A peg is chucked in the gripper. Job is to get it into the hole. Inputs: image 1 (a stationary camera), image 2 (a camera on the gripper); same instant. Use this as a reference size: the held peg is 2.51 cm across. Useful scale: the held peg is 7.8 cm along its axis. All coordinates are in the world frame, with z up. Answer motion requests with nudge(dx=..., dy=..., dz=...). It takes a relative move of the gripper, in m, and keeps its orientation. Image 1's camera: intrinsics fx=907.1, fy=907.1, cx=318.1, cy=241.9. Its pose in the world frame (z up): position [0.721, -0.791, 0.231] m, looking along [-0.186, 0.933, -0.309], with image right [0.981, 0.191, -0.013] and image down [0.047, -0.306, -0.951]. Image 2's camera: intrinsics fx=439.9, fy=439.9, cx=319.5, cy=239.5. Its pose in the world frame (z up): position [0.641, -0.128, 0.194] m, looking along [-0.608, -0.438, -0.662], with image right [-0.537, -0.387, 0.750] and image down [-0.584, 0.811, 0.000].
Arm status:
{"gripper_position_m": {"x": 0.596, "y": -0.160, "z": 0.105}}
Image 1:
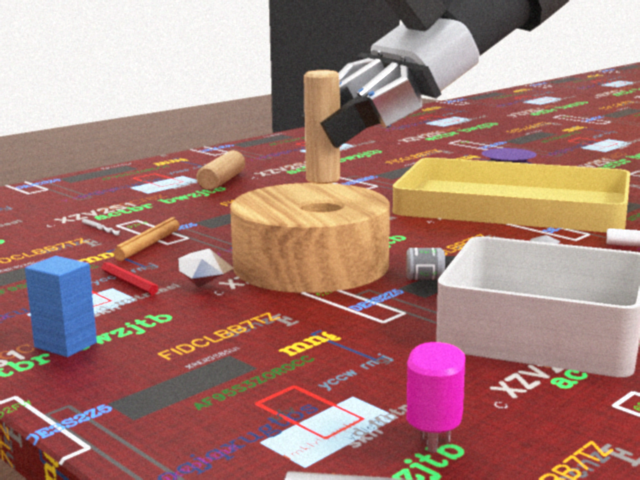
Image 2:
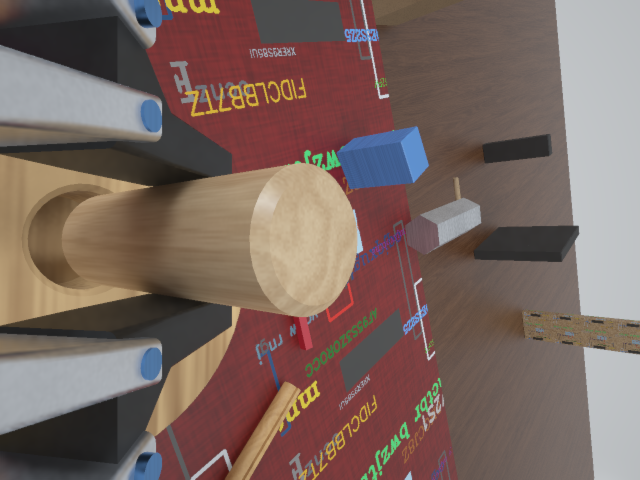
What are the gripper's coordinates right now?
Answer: {"x": 0.596, "y": -0.160, "z": 0.105}
